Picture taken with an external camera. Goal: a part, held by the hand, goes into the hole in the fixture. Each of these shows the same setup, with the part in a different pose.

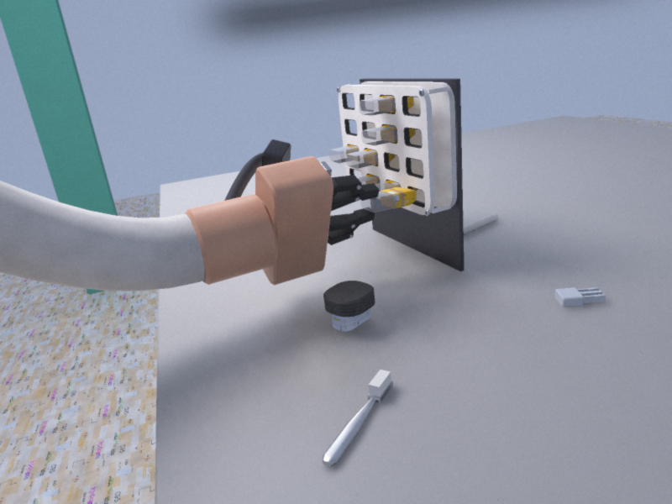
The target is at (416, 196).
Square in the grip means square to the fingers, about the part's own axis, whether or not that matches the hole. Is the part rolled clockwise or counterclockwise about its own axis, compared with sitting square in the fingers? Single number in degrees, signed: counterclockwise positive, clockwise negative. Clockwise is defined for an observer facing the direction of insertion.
27
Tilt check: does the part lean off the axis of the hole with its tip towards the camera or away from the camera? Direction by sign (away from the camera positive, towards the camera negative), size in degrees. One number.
-2
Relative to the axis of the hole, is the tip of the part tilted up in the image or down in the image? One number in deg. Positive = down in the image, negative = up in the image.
2
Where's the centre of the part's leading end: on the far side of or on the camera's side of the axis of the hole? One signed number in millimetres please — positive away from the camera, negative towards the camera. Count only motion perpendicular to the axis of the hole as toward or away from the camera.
4.8
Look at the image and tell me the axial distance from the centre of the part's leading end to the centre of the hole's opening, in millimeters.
1.1

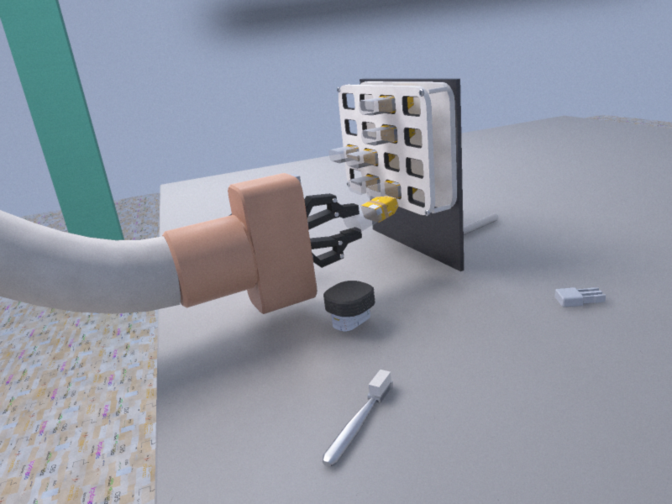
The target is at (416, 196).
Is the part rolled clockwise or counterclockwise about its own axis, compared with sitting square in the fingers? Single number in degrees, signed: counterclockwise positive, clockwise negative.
1
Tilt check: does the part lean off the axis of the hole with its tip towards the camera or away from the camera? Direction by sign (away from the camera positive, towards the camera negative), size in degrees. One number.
1
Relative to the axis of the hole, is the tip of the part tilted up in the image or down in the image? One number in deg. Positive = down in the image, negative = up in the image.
-12
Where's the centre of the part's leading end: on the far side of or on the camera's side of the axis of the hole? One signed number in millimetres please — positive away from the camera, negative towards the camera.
5.8
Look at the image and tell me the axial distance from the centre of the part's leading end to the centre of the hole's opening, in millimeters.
27.0

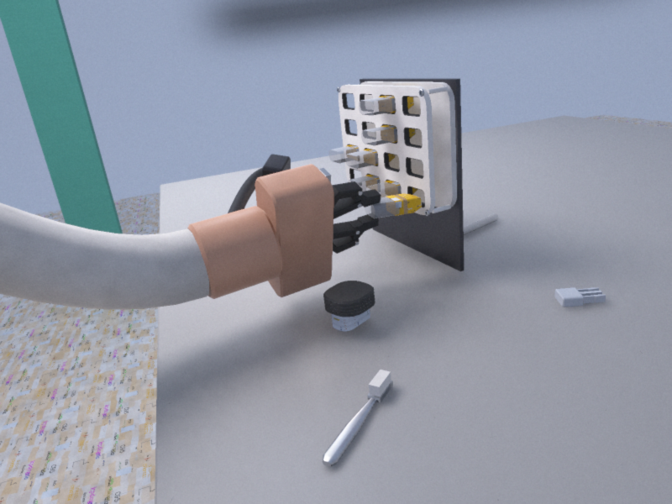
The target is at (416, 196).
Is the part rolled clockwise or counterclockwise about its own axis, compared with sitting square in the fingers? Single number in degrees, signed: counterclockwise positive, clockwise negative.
22
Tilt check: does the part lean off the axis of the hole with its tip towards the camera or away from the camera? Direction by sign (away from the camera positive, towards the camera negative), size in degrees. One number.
-9
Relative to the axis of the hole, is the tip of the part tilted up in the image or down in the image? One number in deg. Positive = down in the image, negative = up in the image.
5
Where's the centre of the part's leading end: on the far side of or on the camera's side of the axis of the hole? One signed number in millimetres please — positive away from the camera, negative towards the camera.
-6.6
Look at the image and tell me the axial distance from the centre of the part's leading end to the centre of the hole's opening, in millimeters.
3.0

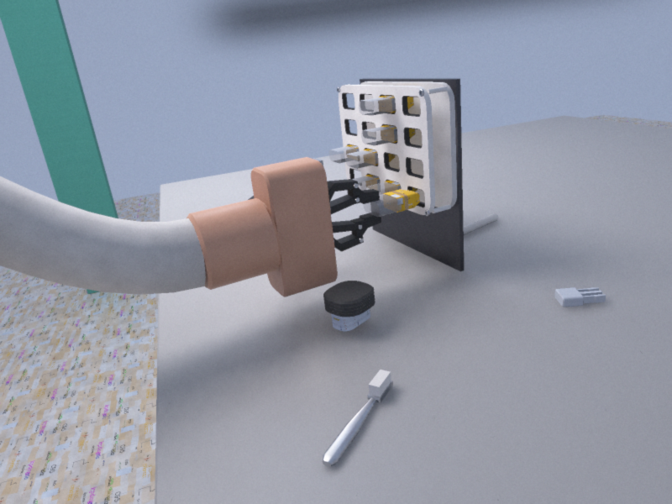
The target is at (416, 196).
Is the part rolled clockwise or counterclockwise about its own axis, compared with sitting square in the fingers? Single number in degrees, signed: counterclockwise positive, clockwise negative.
0
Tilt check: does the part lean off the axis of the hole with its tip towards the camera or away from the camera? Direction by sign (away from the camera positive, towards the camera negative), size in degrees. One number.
0
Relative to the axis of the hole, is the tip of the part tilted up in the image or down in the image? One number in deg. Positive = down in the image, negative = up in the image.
0
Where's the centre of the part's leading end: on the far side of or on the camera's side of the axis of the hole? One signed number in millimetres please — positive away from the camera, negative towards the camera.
-0.5
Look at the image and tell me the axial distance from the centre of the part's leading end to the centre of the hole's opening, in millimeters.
1.4

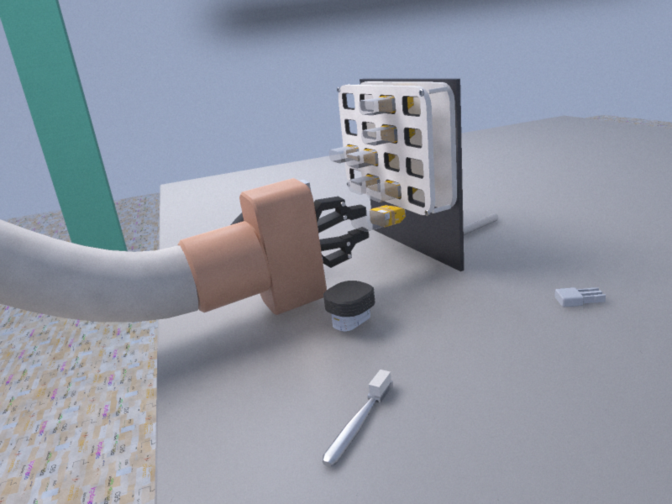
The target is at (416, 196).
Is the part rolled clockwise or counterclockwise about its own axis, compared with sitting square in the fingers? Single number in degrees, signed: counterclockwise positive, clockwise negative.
5
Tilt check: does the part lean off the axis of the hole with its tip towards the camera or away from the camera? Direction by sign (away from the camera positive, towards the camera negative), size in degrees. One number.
5
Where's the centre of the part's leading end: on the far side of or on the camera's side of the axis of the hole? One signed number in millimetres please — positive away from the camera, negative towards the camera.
20.9
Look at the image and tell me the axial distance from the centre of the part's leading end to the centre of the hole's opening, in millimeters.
11.9
